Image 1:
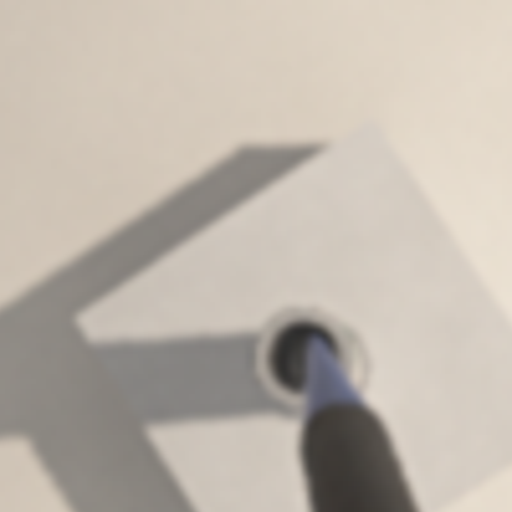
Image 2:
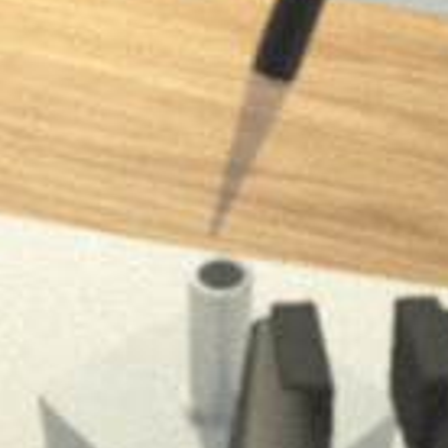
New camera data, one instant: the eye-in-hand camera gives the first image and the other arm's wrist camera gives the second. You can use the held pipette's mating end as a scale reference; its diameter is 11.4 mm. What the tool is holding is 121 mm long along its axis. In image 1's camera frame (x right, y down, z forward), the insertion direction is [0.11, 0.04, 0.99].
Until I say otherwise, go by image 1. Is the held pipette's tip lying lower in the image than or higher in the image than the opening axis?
higher
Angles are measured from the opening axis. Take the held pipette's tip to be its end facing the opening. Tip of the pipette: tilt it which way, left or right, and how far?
8° to the right
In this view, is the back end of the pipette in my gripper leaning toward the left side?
No
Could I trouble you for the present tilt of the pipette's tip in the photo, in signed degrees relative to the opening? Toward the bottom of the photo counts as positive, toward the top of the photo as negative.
-20°
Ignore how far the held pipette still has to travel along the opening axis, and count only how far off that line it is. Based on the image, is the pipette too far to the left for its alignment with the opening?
No
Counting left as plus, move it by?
2.9 mm
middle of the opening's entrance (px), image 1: (303, 357)
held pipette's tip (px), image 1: (315, 342)
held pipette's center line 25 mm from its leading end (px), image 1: (327, 386)
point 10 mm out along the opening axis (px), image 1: (299, 354)
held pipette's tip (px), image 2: (212, 235)
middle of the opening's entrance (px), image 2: (220, 274)
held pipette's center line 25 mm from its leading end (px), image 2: (241, 156)
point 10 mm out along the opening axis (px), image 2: (221, 247)
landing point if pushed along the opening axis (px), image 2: (211, 268)
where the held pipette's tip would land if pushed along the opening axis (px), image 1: (319, 346)
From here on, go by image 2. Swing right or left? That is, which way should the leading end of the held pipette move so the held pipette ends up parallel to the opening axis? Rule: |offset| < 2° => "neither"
right
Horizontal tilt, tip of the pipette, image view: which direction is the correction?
Right
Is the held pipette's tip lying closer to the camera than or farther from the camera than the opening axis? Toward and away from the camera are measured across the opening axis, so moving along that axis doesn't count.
farther
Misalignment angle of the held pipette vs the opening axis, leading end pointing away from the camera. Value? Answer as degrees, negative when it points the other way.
-12
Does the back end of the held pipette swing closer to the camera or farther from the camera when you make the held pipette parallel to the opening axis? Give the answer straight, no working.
closer
